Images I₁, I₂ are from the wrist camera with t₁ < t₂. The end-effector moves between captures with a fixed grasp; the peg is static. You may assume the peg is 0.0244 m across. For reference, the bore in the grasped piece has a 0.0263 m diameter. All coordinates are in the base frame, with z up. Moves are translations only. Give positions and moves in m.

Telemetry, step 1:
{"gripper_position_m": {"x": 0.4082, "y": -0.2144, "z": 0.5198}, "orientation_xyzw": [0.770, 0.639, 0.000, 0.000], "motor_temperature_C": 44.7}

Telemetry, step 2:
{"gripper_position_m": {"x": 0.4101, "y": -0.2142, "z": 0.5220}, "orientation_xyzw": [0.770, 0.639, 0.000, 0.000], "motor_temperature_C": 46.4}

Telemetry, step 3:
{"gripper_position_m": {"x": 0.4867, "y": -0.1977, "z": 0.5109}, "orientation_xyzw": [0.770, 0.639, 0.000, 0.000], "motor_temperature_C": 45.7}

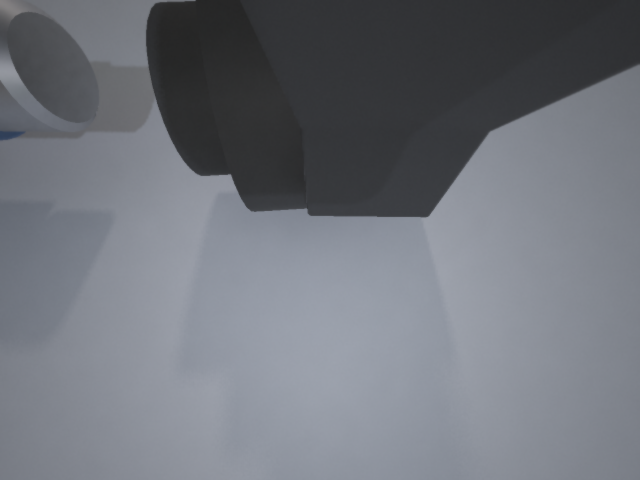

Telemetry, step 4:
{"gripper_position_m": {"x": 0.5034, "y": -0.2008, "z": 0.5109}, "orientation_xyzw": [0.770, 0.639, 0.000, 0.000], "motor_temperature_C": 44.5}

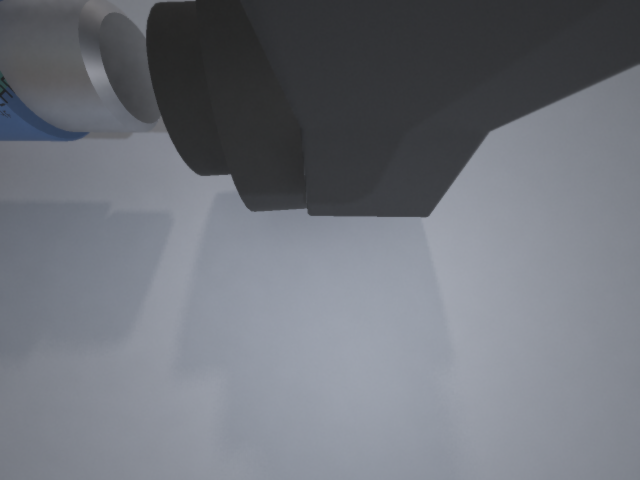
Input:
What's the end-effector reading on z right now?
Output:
0.5109 m
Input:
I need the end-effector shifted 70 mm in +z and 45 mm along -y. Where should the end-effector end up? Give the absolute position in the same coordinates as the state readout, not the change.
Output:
{"x": 0.5034, "y": -0.2458, "z": 0.5809}
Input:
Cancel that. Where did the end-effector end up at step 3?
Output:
{"x": 0.4867, "y": -0.1977, "z": 0.5109}
